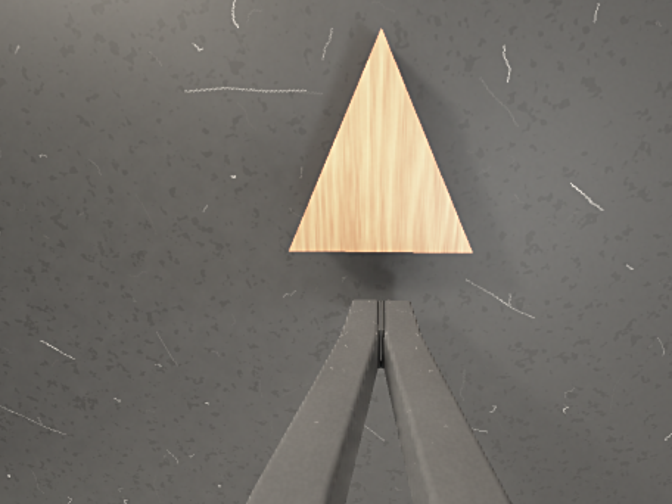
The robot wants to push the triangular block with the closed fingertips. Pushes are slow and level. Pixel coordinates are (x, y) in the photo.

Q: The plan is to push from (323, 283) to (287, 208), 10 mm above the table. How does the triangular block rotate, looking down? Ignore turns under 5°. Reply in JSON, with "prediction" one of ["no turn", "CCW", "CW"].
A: {"prediction": "CW"}
